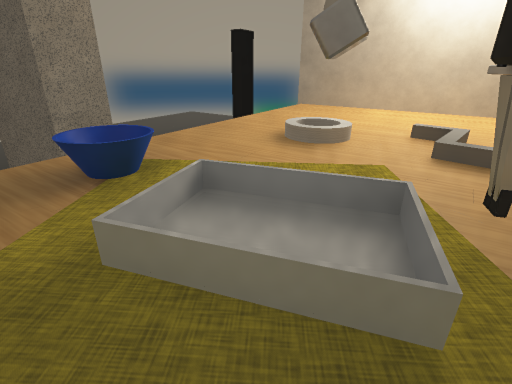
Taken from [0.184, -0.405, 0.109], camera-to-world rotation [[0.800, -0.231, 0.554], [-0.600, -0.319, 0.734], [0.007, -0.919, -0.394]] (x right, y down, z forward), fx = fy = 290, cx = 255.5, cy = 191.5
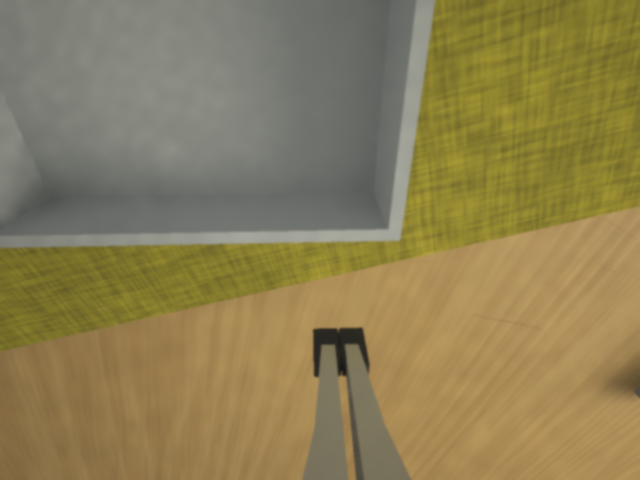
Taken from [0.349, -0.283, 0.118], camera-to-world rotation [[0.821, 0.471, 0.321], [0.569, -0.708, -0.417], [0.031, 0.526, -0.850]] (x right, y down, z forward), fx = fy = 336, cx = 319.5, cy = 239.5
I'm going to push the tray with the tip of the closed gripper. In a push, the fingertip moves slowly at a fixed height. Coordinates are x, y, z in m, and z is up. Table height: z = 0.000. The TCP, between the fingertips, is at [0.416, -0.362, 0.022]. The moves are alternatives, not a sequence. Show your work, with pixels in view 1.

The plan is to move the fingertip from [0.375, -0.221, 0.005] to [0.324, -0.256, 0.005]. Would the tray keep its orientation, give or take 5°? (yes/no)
Center of mass: [275, 226]
Path: [298, 184] to [283, 212]
Looking along the push, its line passes 0.001 m right of the center of mass.
That leaves almost no lever to turn it.
Answer: yes

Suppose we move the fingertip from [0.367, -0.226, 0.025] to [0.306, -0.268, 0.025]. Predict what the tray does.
Center of mass: [275, 226]
Path: [297, 167] to [277, 199]
Looking along the push, its line passes 0.001 m right of the center of mass.
That leaves almost no lever to turn it.
Answer: It slides along with almost no turn.

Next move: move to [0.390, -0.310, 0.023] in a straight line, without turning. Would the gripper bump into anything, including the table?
Path of the gripper's tip: [493, 210] to [398, 193]
Height above the table: 0.022 m to 0.023 m
After 0.045 m, a finger hits the tray at [412, 183].
Answer: Yes

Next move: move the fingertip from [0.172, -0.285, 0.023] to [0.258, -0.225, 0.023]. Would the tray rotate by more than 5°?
Center of mass: [275, 226]
Path: [50, 302] to [187, 199]
Looking along the push, its line passes 0.064 m left of the center of mass.
Pushing on the left turns it clockwise.
Answer: Yes

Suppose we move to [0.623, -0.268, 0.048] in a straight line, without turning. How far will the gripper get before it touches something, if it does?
Path of the gripper's tip: [493, 210] to [467, 122]
Height above the table: 0.022 m to 0.048 m
Nothing is in the way.
Answer: All the way
